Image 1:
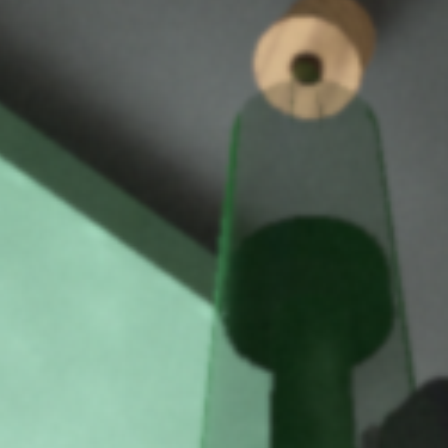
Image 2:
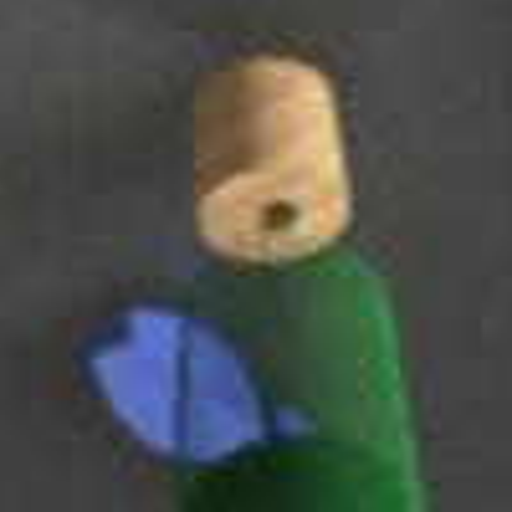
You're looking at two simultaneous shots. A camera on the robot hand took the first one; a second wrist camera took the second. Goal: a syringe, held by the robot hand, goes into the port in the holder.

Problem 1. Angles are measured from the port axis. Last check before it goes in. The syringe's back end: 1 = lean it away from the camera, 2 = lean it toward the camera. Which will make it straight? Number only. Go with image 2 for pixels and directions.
1
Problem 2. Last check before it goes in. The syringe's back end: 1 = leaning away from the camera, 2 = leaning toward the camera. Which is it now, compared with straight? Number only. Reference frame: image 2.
2
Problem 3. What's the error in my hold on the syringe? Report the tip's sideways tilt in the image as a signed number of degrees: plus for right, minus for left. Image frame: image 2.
2°
